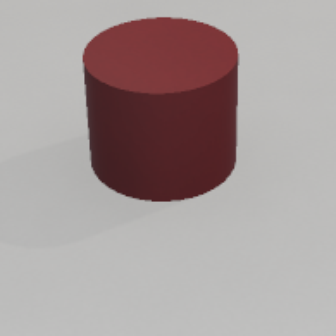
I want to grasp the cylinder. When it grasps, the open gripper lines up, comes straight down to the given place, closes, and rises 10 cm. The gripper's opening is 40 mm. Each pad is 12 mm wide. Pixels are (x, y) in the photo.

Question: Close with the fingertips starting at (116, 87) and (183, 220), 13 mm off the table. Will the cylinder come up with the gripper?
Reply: No.
